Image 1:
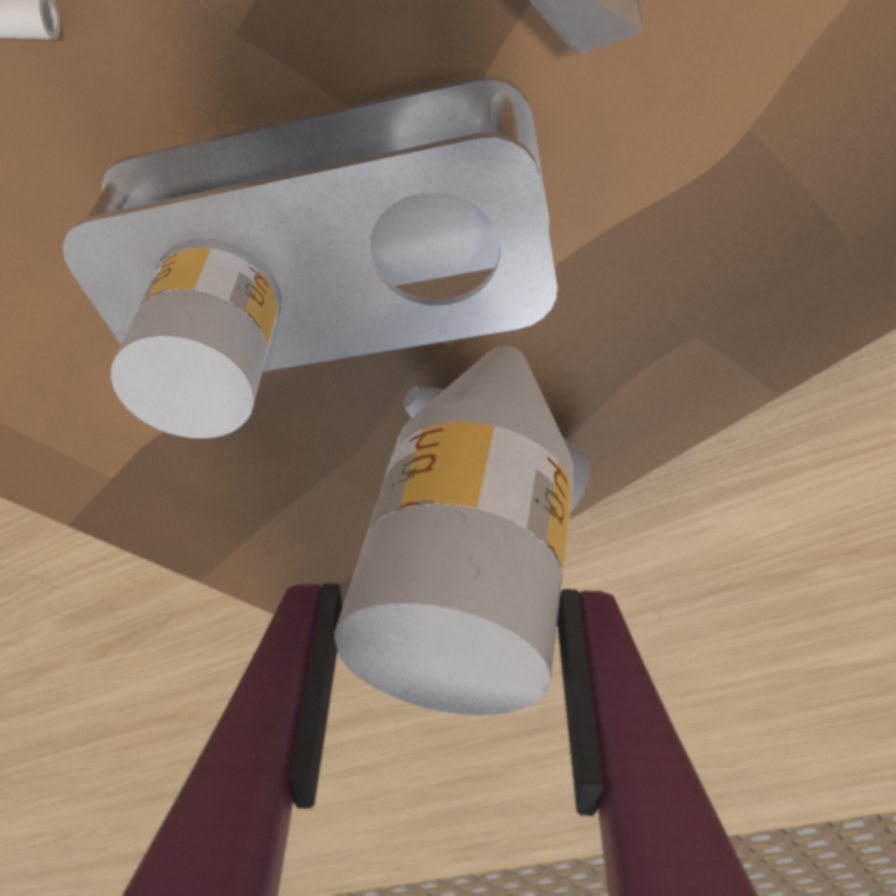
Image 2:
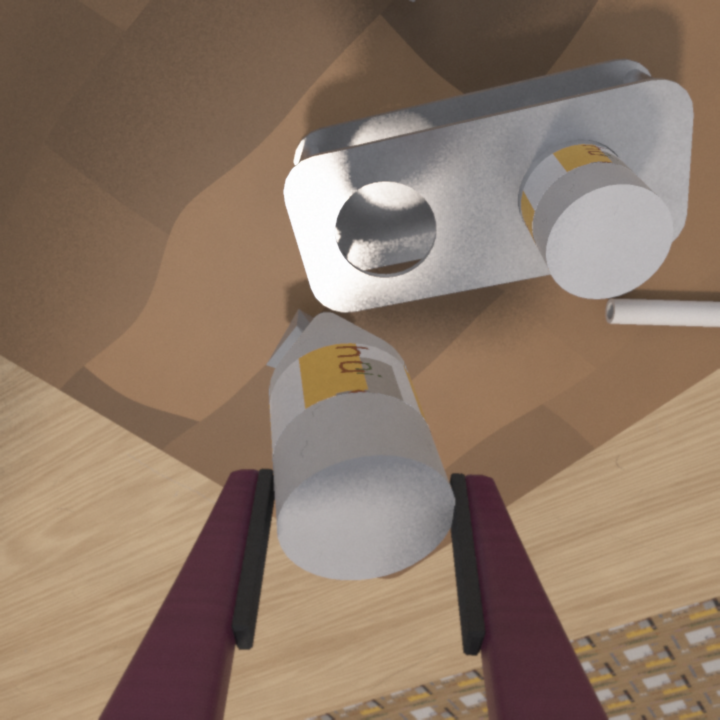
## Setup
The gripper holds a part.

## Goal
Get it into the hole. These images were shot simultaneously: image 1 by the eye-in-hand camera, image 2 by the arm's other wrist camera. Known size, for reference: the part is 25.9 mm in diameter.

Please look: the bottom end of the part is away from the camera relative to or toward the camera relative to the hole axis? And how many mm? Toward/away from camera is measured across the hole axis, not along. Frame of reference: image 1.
5 mm toward

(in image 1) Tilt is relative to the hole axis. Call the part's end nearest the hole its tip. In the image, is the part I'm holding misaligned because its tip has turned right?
Yes

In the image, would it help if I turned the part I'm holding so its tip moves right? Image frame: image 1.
No

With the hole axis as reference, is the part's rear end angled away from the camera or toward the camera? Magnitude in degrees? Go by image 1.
0.1° away

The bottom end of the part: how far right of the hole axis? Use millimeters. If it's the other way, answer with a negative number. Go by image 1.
13
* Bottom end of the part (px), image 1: (506, 360)
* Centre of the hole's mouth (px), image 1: (434, 252)
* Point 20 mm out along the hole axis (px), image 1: (431, 313)
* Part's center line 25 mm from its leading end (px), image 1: (481, 474)
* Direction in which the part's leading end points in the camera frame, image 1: [0.19, -0.72, 0.66]
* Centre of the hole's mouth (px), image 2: (385, 232)
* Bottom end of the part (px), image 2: (326, 325)
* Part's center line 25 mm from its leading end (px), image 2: (341, 396)
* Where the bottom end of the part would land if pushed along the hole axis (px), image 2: (335, 249)
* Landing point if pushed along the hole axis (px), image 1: (500, 231)
